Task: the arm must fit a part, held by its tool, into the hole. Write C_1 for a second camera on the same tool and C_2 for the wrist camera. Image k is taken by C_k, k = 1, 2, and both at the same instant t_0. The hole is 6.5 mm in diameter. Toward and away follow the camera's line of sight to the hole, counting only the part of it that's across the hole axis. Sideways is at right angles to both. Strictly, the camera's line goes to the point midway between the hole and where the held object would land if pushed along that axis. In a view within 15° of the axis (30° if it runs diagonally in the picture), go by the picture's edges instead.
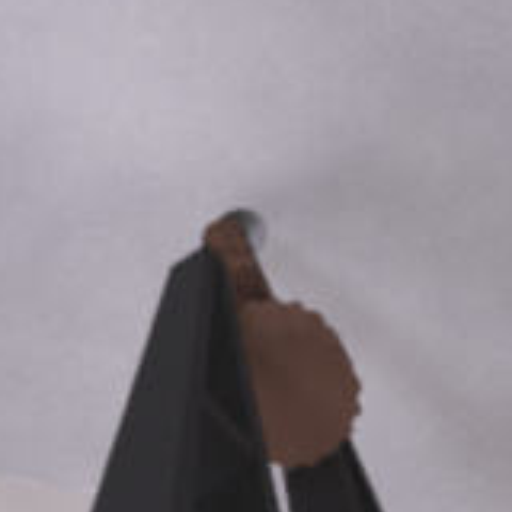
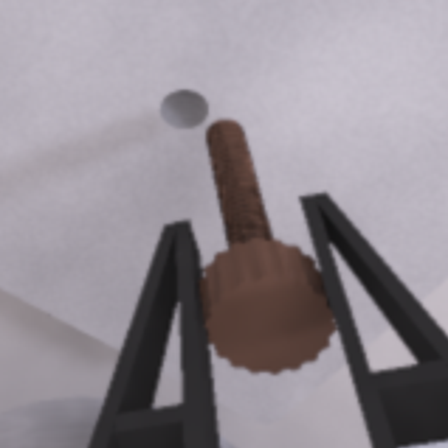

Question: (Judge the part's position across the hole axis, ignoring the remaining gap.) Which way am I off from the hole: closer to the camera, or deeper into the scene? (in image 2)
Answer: Closer to the camera.
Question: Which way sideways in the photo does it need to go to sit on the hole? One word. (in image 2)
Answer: left
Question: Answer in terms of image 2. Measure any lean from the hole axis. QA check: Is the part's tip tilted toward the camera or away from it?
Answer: The tip is tilted 2° away from the camera.
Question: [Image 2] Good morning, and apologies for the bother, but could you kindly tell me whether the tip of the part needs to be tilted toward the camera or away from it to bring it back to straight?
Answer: Toward
